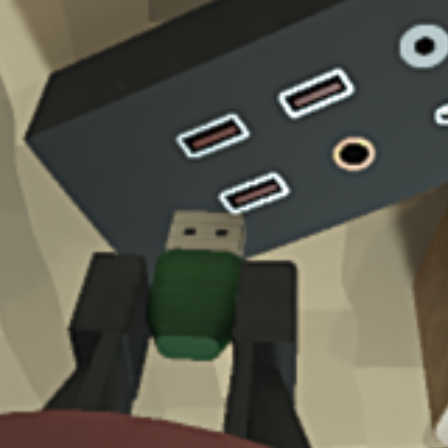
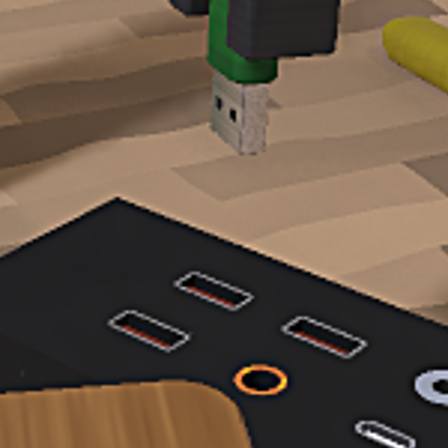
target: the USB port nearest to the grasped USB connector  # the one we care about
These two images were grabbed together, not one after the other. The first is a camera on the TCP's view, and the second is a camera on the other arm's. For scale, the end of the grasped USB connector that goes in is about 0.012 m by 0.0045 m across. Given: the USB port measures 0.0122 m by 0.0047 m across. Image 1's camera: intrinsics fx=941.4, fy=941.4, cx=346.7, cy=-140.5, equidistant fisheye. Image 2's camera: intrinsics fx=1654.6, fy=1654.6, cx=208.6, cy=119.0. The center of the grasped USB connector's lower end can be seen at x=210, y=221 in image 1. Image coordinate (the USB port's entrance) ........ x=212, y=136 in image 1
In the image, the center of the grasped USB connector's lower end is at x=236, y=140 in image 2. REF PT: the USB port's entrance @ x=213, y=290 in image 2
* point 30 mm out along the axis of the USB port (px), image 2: x=216, y=128
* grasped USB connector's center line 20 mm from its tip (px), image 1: x=196, y=300
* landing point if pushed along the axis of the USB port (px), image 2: x=233, y=292
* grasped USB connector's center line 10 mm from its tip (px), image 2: x=240, y=82
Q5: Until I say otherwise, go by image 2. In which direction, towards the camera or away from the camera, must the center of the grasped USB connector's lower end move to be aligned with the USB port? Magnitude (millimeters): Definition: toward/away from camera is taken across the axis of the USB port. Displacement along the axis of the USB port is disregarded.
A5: 0.5 mm away
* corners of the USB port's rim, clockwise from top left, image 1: x=179, y=138, x=233, y=116, x=245, y=134, x=192, y=155
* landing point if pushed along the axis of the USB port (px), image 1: x=221, y=125
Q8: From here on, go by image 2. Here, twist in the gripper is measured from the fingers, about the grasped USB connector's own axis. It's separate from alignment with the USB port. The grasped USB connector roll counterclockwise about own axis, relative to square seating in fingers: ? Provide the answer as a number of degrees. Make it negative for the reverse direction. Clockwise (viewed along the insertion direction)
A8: 0
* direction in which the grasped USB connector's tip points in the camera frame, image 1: [-0.01, -0.29, 0.96]
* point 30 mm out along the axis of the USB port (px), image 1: x=199, y=240
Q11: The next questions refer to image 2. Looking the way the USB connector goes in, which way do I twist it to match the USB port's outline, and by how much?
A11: Counterclockwise, 27°
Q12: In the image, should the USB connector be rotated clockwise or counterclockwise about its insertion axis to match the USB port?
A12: counterclockwise
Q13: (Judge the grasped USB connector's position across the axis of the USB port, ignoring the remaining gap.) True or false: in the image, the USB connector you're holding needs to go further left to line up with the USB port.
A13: True
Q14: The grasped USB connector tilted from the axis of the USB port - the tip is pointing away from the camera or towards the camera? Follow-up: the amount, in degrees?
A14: 3 degrees towards
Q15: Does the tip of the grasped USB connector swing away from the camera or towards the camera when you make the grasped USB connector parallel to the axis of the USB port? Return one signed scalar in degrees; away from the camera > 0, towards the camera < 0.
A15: 3
